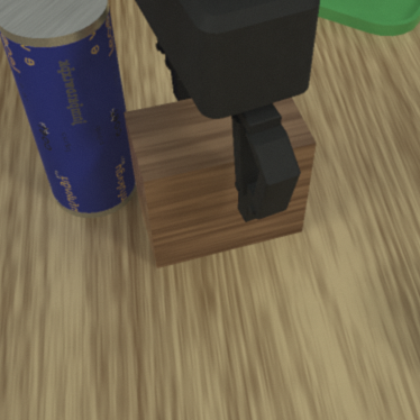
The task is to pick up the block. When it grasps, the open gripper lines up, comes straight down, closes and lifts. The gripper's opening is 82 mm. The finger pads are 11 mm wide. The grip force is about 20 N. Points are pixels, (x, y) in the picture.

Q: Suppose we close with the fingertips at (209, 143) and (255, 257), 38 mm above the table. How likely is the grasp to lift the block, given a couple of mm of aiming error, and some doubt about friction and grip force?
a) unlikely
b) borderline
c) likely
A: b
